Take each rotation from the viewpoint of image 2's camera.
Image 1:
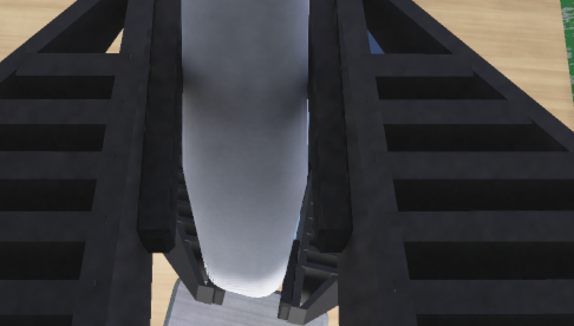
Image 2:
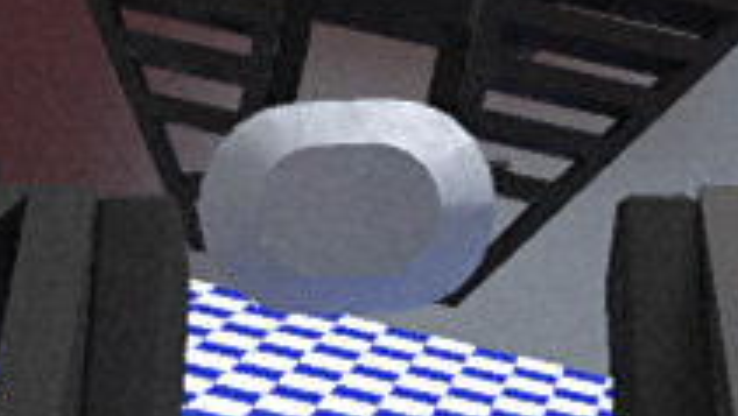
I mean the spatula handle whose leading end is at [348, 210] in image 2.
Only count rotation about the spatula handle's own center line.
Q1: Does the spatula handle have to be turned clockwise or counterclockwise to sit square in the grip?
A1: clockwise
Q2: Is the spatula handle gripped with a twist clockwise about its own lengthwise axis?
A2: no
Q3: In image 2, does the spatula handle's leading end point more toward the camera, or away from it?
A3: toward
